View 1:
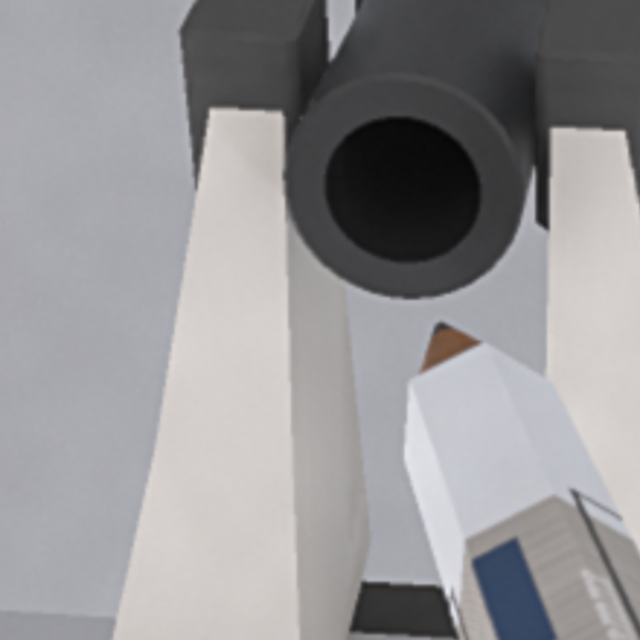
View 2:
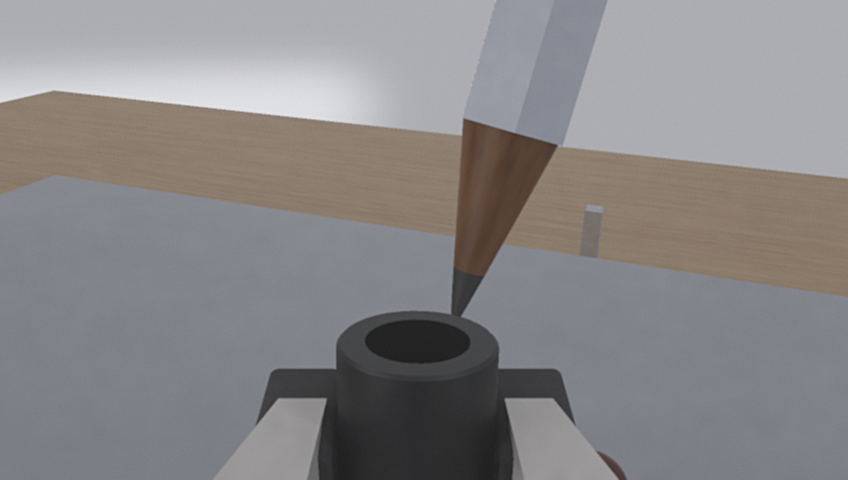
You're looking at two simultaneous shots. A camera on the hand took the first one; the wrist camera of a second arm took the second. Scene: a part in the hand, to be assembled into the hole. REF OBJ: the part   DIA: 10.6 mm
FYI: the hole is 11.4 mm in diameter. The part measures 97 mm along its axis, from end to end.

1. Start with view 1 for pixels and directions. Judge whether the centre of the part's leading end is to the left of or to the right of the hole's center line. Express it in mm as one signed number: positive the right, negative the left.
+5.7

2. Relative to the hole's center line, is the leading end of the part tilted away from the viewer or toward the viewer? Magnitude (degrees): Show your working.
Leading end at [441, 328]
30 mm back along its center line: [508, 493]
If it were straight, that would be at [376, 546]
The difference has a component of 80.3 px toward the viewer
At about 14.66 px/mm, that's 80.3 / 14.66 = 5.5 mm
Its rear end leans asin(5.5 / 30) = 11° that way, so its leading end points away from the viewer
Final answer: away, 11°

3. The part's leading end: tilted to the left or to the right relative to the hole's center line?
left

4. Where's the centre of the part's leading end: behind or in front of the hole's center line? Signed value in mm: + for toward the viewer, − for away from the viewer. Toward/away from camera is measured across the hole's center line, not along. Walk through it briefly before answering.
View 1: leading end at [441, 328], hole at [402, 190]
View 2: leading end at [456, 314], hole at [417, 340]
Let g be the gap along the axis, d the offset away from view 1's camera, and s the offset to the right in view 1
s ≈ 5.7 mm
In view 1 it looks 8.1 mm out along the axis: 0.4 g + 0.92 d - 0.04 s = 8.1
In view 2 it looks 2.5 mm out along the axis: 0.91 g - 0.4 d - 0.12 s = 2.5
Solving: g = 6.3 mm, d = 6.3 mm
Final answer: -6.3
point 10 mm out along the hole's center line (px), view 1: [381, 245]
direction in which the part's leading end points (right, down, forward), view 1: [-0.22, -0.34, 0.92]
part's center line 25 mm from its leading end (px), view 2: [533, 55]
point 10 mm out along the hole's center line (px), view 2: [419, 251]
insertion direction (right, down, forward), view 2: [-0.01, 0.96, 0.29]
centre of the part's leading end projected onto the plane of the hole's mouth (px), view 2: [454, 374]
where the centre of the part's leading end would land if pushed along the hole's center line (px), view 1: [452, 292]

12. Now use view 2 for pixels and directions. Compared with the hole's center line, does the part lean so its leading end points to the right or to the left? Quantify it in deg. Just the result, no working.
left, 14°

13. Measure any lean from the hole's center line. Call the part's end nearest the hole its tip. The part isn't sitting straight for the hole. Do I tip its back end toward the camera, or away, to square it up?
Toward

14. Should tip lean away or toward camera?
away
